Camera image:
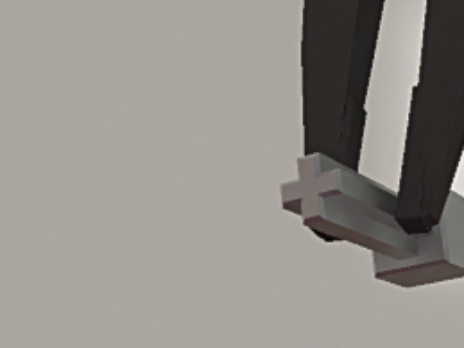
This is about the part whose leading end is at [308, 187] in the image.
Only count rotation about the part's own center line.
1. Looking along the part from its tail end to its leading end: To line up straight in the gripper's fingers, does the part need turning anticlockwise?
yes
